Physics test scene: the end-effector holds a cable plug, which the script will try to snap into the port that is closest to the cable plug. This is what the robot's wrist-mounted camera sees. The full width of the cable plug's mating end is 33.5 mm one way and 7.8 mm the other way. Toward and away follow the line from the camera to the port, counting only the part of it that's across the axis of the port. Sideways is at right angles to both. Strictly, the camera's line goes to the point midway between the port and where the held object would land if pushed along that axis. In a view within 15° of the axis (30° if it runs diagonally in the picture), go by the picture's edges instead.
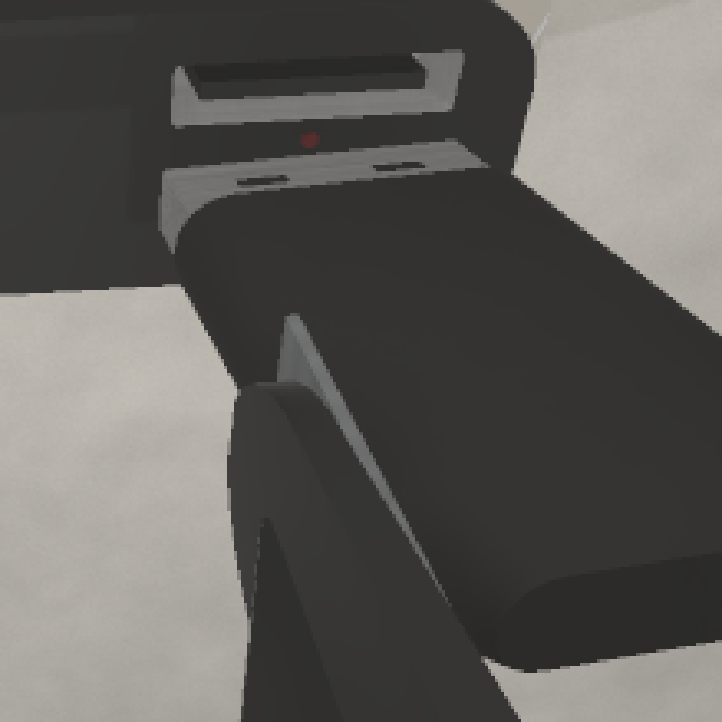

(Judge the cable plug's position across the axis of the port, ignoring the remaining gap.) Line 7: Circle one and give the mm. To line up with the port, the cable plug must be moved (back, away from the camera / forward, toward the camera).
Forward, toward the camera, 2.4 mm

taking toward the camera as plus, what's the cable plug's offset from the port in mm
-2.4 mm

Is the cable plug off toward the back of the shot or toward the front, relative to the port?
Toward the back

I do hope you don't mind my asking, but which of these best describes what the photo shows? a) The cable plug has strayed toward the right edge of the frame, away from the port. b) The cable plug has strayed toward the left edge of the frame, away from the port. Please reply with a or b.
b

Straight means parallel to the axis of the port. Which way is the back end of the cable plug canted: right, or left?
It's canted right.

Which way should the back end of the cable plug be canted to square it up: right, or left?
It should be canted left.

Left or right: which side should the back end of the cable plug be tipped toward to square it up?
Left
